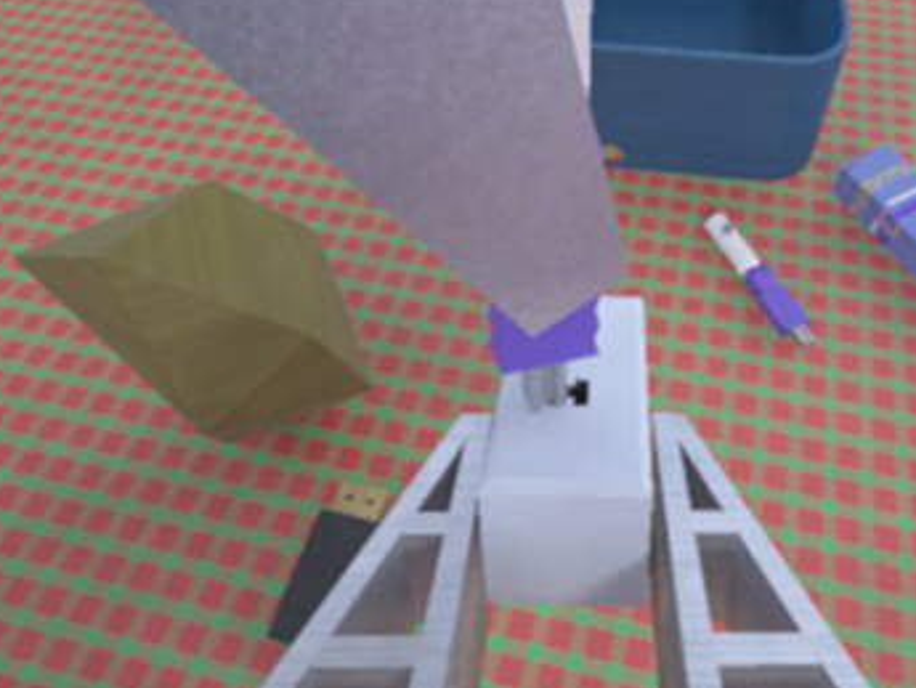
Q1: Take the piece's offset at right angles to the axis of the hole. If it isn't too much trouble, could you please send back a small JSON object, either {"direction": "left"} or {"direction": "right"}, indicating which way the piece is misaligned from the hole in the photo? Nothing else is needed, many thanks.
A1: {"direction": "left"}

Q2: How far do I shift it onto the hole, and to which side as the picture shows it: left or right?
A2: 2.7 mm to the right

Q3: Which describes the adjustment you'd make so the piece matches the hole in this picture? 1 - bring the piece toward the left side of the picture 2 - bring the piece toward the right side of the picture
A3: 2

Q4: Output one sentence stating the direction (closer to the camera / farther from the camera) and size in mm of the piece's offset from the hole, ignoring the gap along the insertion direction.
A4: The piece is 1.3 mm closer to the camera.

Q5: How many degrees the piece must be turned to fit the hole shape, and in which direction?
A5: 22.3° clockwise
